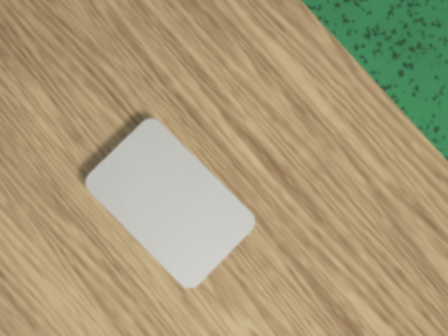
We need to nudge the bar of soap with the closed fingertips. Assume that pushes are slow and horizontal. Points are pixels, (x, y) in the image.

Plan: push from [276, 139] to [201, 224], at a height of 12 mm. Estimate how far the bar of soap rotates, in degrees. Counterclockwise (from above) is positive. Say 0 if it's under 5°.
-27
